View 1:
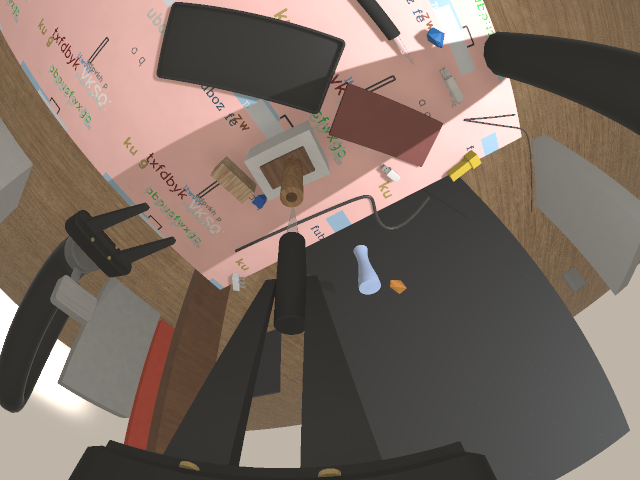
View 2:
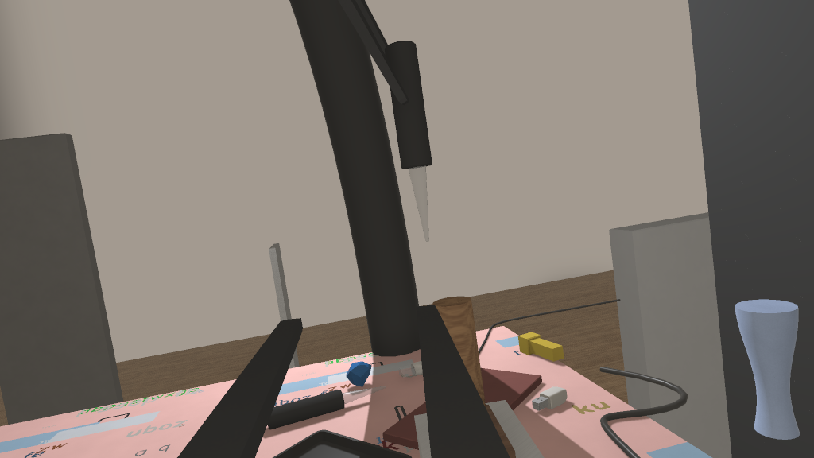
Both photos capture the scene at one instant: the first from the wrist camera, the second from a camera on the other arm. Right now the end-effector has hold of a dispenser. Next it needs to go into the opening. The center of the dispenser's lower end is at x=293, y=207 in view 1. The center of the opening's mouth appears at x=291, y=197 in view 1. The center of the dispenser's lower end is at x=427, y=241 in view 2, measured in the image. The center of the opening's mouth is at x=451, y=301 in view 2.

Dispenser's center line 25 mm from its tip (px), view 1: x=292, y=224
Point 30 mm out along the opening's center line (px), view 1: x=290, y=213
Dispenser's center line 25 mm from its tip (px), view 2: x=421, y=200
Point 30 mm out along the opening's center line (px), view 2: x=445, y=252
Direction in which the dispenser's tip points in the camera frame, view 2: [0.14, 0.99, 0.08]
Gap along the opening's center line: 37.7 mm
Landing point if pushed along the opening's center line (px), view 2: x=435, y=301
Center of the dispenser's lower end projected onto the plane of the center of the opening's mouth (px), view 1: x=293, y=187
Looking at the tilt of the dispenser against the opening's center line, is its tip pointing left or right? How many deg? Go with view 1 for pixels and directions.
0°
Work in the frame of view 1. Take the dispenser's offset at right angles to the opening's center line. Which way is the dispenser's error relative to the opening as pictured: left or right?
Right
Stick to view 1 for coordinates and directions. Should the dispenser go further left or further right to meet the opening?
left
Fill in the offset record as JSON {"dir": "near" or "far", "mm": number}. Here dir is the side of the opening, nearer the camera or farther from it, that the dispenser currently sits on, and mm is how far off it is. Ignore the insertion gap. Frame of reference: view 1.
{"dir": "near", "mm": 11.3}
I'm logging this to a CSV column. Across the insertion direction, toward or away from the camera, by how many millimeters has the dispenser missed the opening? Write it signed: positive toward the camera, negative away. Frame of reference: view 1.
11.3
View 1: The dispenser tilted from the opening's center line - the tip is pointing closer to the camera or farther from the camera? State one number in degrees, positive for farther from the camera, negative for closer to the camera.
0
